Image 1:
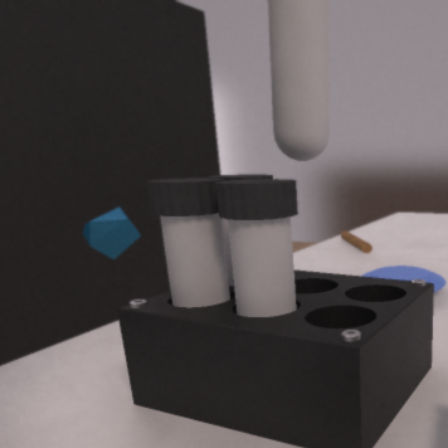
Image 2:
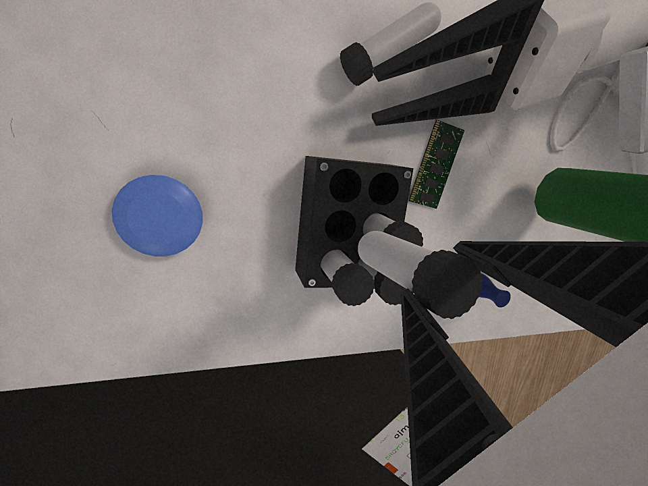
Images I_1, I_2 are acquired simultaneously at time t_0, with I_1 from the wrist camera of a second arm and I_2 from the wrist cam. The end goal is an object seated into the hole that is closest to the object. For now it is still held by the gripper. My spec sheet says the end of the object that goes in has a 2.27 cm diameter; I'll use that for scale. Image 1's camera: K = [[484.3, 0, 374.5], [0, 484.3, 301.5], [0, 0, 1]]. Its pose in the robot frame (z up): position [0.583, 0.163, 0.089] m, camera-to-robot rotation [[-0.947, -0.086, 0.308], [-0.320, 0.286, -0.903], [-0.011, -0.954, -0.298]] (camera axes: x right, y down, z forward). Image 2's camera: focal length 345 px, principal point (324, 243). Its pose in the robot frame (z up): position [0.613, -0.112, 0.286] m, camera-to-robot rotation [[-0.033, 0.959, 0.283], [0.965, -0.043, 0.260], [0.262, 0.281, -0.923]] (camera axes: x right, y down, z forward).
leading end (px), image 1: (302, 160)
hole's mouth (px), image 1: (309, 285)
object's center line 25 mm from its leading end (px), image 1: (300, 94)
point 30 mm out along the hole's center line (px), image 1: (305, 218)
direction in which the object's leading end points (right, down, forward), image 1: [-0.03, 0.93, 0.37]
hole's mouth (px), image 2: (340, 226)
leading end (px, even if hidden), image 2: (368, 244)
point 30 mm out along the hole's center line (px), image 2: (353, 236)
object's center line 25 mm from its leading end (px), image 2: (386, 254)
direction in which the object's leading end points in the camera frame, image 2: [-0.32, -0.21, 0.92]
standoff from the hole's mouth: 54.0 mm
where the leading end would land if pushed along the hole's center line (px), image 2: (342, 225)
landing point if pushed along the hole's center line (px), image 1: (309, 286)

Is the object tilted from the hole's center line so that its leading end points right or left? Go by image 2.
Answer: left

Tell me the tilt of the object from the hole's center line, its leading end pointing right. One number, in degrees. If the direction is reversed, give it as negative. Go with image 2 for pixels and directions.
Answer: -4

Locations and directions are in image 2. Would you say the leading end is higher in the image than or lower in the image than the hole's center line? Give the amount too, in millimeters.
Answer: 0.6 mm higher

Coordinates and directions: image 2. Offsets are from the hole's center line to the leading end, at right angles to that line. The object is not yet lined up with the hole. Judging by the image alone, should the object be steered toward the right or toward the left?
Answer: Toward the left

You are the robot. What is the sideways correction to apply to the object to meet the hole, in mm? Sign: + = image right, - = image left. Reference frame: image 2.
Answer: -1.5 mm

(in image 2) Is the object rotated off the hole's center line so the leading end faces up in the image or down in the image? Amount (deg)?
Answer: 4° down

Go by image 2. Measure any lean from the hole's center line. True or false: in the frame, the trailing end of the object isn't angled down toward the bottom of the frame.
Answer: True

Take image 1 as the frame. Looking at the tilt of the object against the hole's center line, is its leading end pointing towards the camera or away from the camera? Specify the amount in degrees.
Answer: 5° away

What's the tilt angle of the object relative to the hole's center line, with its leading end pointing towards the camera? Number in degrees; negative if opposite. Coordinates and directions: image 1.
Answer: -5

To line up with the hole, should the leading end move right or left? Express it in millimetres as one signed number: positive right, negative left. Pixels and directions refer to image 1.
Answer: 0.1
